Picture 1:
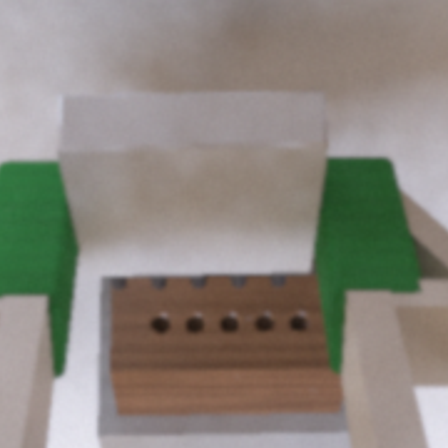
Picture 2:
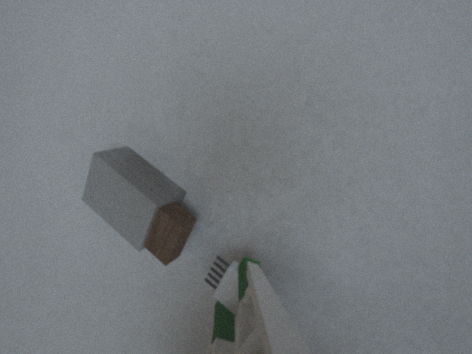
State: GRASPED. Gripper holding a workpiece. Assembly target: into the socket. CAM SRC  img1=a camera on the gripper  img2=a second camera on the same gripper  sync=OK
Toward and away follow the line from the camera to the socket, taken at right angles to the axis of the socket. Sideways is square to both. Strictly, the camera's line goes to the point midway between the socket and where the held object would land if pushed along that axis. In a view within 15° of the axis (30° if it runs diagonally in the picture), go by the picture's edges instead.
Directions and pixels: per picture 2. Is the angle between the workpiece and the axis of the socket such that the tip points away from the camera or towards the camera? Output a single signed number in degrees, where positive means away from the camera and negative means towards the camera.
1
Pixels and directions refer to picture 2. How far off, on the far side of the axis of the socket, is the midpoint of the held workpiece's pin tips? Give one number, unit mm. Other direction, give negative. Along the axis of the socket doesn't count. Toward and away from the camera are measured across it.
-5
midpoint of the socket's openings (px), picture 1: (230, 323)
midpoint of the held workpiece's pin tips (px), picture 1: (198, 281)
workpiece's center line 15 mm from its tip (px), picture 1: (195, 208)
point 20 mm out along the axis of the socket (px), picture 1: (233, 241)
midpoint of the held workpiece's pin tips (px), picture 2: (210, 268)
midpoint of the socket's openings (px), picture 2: (181, 242)
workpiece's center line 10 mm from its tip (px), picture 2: (229, 283)
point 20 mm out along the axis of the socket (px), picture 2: (214, 271)
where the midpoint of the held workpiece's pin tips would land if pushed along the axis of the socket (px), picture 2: (179, 240)
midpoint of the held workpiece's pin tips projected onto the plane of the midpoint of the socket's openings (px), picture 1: (199, 353)
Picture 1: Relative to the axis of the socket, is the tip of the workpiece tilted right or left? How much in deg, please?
1° right
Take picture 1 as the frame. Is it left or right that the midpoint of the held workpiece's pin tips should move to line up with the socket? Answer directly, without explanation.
right
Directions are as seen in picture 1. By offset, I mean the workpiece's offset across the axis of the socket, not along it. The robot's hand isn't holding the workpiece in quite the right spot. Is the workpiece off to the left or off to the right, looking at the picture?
It's off to the left.
